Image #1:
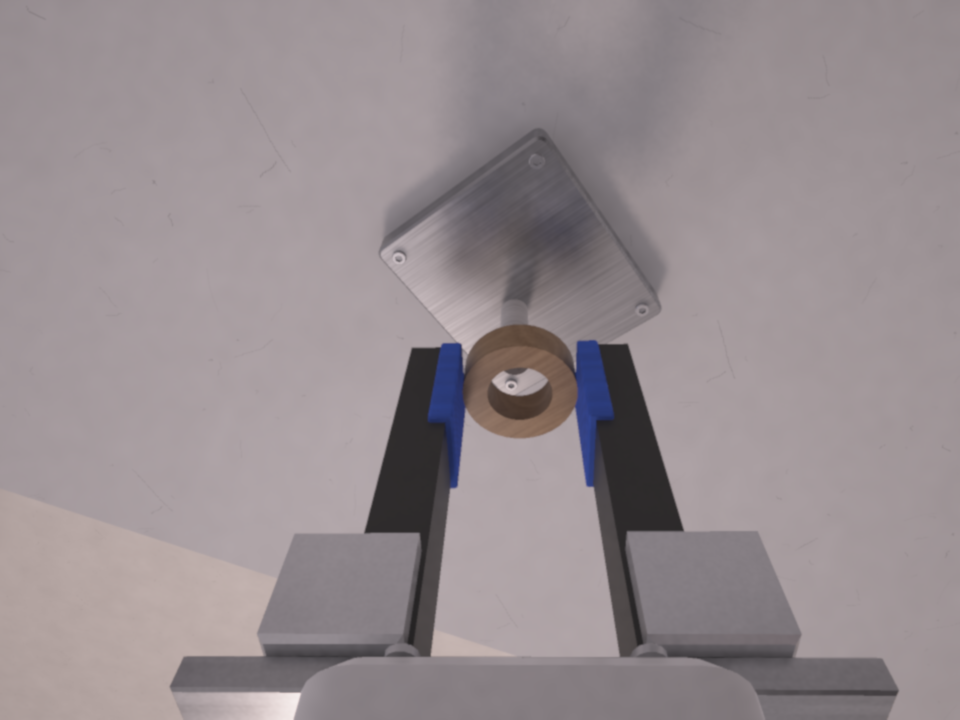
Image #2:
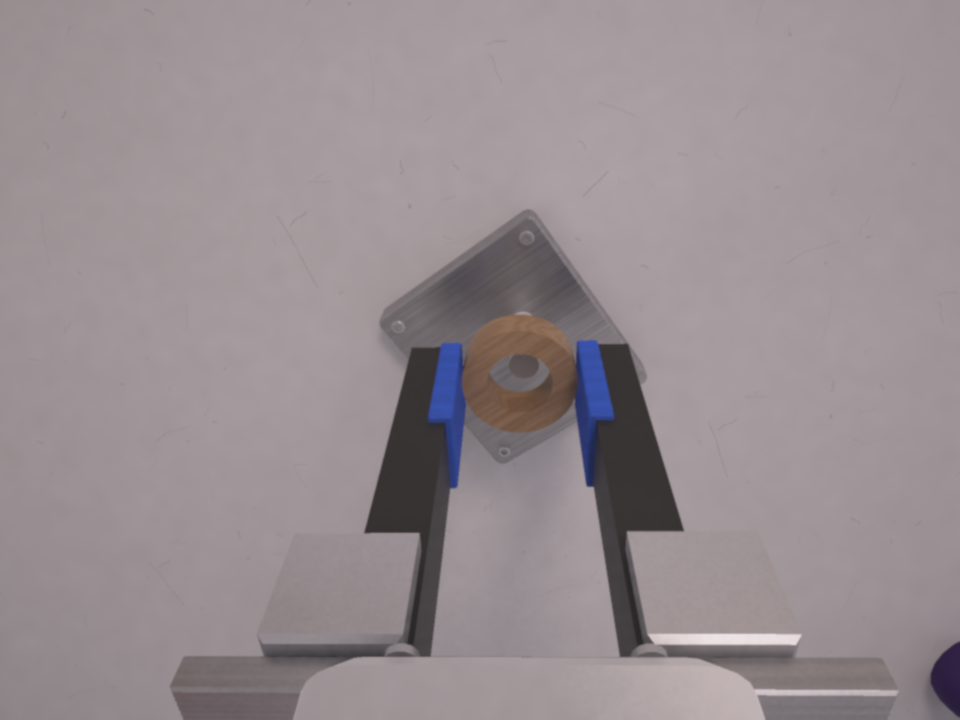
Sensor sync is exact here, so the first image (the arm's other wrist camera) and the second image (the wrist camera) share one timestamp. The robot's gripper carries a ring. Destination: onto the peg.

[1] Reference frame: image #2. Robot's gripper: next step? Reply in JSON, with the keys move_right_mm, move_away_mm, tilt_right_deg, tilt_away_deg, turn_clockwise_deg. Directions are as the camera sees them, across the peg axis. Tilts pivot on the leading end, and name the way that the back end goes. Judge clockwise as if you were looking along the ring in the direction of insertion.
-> {"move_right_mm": 1.3, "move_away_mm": 1.3, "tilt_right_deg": 0, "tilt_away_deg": 0, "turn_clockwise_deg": 0}
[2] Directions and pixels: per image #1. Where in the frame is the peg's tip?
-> [514, 362]
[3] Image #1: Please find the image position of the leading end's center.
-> [519, 370]
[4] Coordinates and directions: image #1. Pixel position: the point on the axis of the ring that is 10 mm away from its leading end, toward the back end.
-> [519, 391]
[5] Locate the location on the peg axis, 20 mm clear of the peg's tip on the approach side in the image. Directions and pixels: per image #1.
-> [515, 406]
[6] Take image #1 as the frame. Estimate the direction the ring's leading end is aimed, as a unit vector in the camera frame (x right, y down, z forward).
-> [0.03, -0.55, 0.83]
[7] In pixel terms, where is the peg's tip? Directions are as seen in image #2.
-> [523, 365]
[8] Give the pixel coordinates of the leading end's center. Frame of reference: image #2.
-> [519, 364]
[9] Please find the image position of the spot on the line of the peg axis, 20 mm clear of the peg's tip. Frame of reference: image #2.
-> [525, 400]
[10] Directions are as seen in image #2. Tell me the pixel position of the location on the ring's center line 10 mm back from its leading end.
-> [519, 381]
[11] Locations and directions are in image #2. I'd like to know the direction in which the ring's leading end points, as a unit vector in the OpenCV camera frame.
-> [0.03, -0.44, 0.90]
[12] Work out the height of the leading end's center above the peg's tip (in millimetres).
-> 2.1
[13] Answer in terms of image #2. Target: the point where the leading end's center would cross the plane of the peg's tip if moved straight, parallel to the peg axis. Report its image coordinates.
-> [519, 361]
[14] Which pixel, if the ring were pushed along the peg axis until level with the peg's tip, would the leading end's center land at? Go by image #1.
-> [519, 366]
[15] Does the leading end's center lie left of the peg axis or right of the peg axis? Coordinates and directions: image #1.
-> right
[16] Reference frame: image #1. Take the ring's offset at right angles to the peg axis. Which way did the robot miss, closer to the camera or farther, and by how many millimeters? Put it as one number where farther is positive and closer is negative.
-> +1.3 mm
